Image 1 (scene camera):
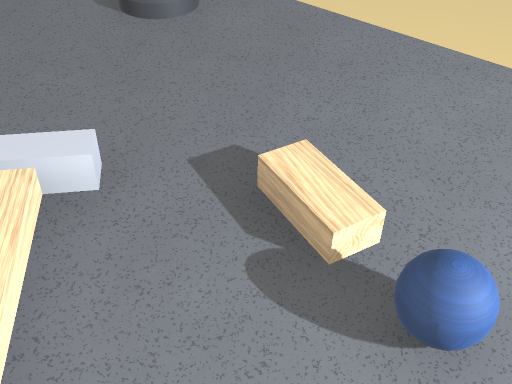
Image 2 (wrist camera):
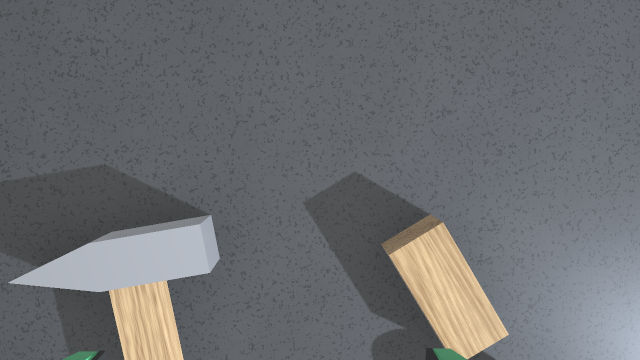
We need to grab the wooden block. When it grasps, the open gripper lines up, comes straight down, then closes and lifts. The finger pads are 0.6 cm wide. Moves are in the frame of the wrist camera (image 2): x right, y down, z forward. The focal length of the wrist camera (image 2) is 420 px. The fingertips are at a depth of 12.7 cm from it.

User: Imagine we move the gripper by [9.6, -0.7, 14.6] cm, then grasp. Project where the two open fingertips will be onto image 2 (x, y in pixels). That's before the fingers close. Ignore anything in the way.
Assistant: [369, 251] and [515, 251]

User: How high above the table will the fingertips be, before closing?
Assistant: 1.1 cm

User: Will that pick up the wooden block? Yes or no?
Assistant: Yes
